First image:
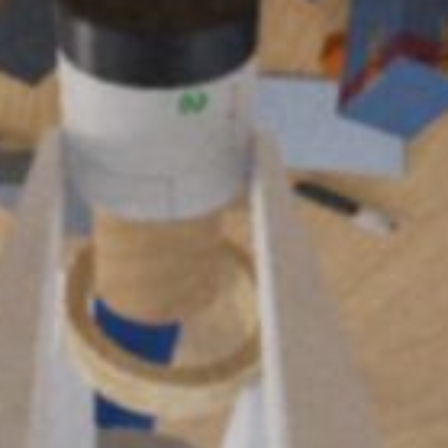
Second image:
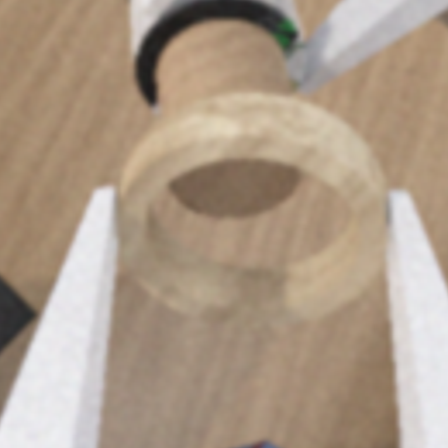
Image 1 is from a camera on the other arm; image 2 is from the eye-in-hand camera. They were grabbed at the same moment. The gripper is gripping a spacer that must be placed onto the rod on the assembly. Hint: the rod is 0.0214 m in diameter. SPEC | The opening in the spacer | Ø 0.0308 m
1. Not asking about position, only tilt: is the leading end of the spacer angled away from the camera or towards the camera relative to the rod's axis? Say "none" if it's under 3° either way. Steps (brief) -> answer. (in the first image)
Leading end at [173, 297]
10 mm back along its center line: [165, 332]
If it were straight, that would be at [172, 336]
The difference has a component of 3.2 px away from the camera
At about 3.95 px/mm, that's 3.2 / 3.95 = 0.8 mm
Its back end leans asin(0.8 / 10) = 5° that way, so its leading end points towards the camera
=> towards
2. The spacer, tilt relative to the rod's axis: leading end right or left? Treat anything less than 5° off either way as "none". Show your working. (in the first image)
Leading end at [173, 297]
10 mm back along its center line: [165, 332]
If it were straight, that would be at [172, 336]
The difference has a component of 7.5 px left
At about 5.47 px/mm, that's 7.5 / 5.47 = 1.4 mm
Its back end leans asin(1.4 / 10) = 8° that way, so its leading end points right
=> right
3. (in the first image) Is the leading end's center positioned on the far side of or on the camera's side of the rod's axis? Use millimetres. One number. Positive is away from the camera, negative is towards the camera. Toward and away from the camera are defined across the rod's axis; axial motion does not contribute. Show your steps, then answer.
The first image: leading end at [173, 297], rod at [157, 285]
The second image: leading end at [253, 196], rod at [237, 174]
Let g be the gap along the axis, d the offset away from the first image's camera, and s the offset to the right in the first image
s ≈ 2.7 mm
In the first image it looks 2.1 mm out along the axis: 0.72 g - 0.69 d + 0.01 s = 2.1
In the second image it looks 3.6 mm out along the axis: 0.68 g + 0.55 d + 0.48 s = 3.6
Solving: g = 3.2 mm, d = 0.3 mm
=> +0.3
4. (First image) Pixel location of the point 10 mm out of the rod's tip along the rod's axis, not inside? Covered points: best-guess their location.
[157, 325]
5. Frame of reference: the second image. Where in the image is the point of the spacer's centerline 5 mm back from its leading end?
[252, 219]
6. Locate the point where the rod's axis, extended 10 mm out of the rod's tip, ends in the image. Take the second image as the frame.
[244, 221]
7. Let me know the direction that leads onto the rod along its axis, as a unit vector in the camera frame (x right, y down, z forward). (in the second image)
[-0.09, -0.67, 0.74]
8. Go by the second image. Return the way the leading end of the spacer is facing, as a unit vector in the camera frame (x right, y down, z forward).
[0.07, -0.67, 0.74]
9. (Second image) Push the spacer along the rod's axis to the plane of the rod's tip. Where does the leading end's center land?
[251, 181]
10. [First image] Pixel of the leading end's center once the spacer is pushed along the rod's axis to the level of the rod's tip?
[173, 284]
